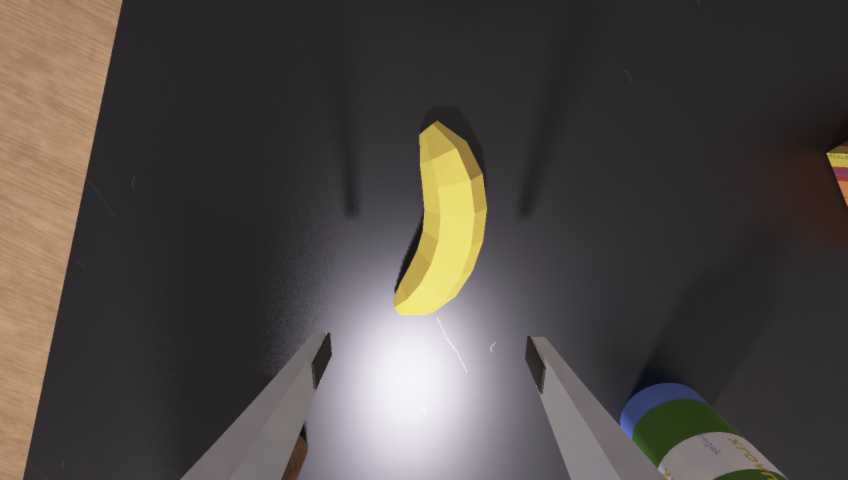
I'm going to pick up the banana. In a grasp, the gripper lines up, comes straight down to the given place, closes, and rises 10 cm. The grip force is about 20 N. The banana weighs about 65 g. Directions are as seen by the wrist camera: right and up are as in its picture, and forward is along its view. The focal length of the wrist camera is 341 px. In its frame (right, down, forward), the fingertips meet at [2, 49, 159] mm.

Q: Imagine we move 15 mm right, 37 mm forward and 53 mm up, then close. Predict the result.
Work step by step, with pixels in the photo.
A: Open fingertips: [374, 231] and [532, 233]
Their height above the table: 10 mm
Way in: clear.
The fingers overlap it by 20 mm from their tips.
Width at the pads: 36 mm
Once gripped, the pads press on it about 10° from head-on.
Weight: about 65 g
Center of mass: [443, 233], 5 mm horizontally from the middle of where it's gripped
The pads can hold that.
Answer: It's held firmly, and lifts cleanly.

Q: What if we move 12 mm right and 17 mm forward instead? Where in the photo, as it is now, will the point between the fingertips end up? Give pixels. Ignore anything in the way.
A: [450, 335]

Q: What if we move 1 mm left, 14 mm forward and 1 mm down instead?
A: [425, 338]

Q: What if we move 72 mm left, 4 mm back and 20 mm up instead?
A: [270, 304]

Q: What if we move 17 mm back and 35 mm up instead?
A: [428, 274]
